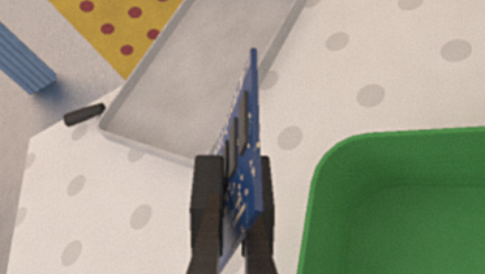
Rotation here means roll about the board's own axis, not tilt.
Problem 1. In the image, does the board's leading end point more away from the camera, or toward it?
Away
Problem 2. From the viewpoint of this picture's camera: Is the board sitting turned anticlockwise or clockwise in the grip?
Clockwise
